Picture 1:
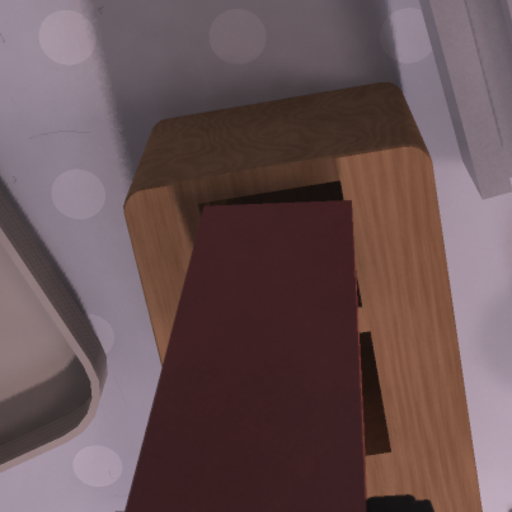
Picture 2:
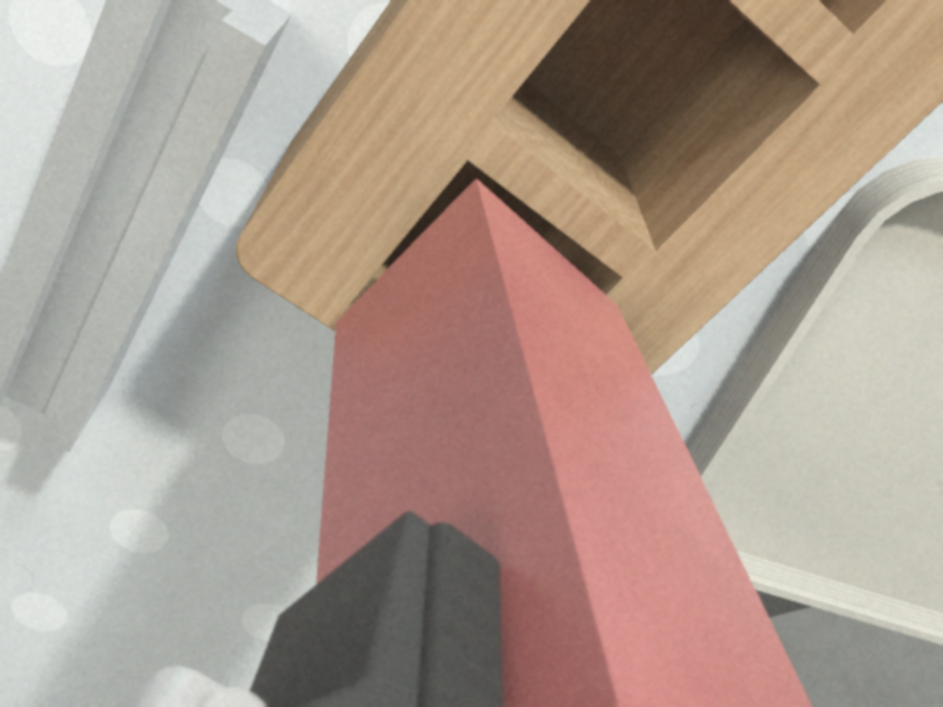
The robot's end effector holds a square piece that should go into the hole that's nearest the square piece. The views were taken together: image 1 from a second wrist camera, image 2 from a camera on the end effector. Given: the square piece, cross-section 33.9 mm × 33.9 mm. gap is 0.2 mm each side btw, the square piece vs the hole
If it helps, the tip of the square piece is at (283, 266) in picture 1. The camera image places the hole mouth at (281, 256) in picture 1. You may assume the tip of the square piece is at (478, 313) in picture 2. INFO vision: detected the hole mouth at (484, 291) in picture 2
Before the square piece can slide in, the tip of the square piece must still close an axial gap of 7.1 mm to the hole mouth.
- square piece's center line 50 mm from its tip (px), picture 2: (517, 505)

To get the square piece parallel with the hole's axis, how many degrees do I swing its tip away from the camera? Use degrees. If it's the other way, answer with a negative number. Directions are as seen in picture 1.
5

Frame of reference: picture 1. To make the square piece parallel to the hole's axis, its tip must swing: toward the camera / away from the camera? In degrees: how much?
away, 5°
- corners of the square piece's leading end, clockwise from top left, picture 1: (204, 206), (351, 200), (358, 324), (218, 328)
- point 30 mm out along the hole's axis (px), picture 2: (484, 385)

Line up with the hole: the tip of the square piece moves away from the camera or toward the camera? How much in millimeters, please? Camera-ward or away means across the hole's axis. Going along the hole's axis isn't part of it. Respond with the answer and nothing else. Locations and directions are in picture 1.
away, 1.1 mm

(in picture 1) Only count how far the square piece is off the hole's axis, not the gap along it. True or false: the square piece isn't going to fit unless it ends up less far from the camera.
False
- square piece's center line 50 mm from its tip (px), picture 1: (269, 421)
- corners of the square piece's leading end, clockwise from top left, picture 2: (476, 178), (617, 305), (479, 429), (335, 322)

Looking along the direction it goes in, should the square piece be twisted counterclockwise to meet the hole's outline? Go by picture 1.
Yes.

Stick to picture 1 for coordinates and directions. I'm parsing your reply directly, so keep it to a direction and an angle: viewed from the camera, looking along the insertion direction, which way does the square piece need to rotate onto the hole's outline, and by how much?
counterclockwise 6°
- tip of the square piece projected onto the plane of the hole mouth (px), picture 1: (282, 252)
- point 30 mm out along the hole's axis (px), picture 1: (282, 324)

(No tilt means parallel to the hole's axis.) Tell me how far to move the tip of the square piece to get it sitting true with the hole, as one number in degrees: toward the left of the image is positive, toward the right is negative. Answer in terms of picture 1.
3°
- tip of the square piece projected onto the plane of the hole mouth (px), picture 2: (478, 294)
